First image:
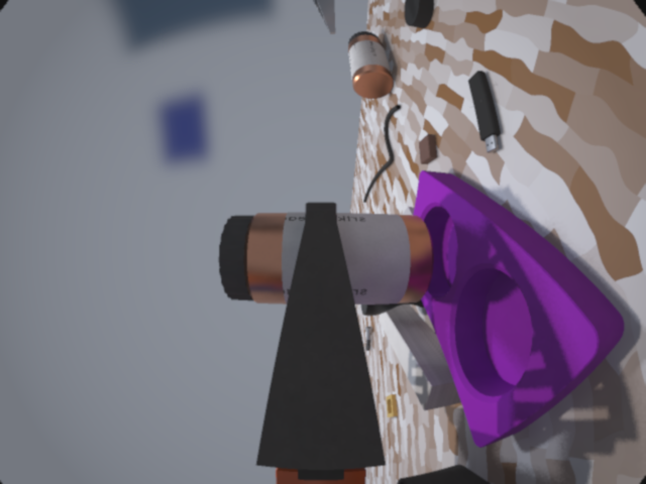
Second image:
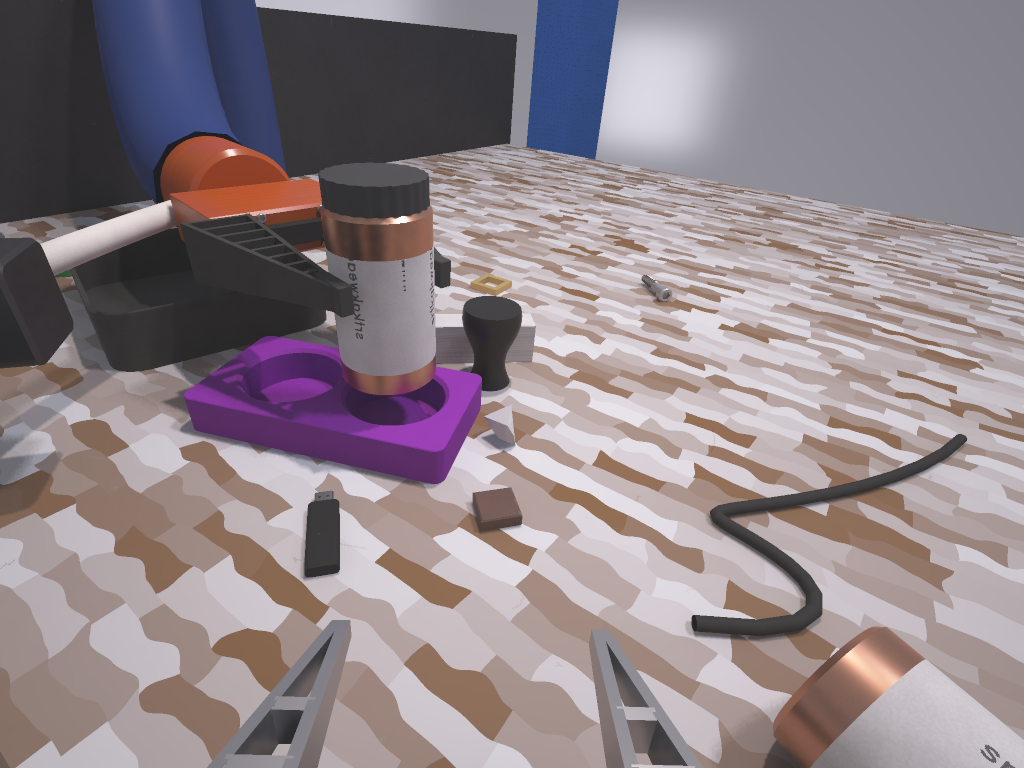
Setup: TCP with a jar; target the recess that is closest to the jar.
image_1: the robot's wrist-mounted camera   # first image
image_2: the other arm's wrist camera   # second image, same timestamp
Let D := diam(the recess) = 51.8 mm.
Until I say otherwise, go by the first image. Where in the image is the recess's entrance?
(432, 252)
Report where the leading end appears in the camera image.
(416, 258)
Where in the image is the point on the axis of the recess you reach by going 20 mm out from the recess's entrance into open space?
(399, 252)
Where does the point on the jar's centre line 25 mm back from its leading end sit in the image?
(372, 258)
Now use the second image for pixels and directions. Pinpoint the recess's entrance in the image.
(396, 393)
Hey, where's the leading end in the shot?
(390, 372)
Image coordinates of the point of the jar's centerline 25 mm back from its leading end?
(387, 329)
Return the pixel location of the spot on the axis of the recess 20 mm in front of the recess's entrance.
(394, 360)
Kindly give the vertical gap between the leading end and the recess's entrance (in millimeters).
11.0
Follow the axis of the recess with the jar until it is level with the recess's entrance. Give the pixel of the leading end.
(391, 390)
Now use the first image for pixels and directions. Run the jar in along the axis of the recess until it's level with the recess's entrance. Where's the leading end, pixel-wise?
(433, 258)
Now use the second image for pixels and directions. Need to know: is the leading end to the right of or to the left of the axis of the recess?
Left
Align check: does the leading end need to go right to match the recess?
Yes
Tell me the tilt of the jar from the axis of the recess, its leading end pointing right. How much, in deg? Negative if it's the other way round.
1
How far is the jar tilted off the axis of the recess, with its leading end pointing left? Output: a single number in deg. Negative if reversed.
-1
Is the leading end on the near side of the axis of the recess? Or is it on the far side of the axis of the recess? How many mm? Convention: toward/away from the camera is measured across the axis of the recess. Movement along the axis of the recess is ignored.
3.4 mm to the far side
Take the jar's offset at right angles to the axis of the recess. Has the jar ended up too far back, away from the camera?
Yes
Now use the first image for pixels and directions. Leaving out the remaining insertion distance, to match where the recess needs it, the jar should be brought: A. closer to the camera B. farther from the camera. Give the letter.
B
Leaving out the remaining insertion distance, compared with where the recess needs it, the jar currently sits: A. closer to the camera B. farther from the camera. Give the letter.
A
